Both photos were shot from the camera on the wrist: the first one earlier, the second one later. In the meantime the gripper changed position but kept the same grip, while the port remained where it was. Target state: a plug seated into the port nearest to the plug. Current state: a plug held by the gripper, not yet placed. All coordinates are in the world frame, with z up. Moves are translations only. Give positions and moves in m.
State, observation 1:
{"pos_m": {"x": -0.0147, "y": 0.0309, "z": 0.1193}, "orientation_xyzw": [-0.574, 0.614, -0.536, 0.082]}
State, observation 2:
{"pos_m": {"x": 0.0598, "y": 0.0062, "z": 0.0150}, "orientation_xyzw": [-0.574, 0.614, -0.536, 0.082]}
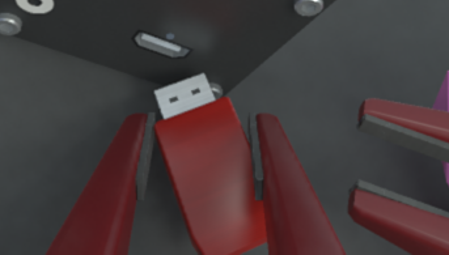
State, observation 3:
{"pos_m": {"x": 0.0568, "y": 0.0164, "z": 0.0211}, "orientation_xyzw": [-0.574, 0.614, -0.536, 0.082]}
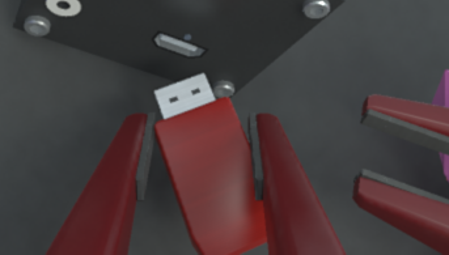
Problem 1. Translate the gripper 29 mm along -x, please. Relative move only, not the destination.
{"x": -0.0290, "y": 0.0000, "z": 0.0000}

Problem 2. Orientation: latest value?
[-0.574, 0.614, -0.536, 0.082]

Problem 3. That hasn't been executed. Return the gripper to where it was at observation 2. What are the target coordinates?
{"x": 0.0598, "y": 0.0062, "z": 0.0150}
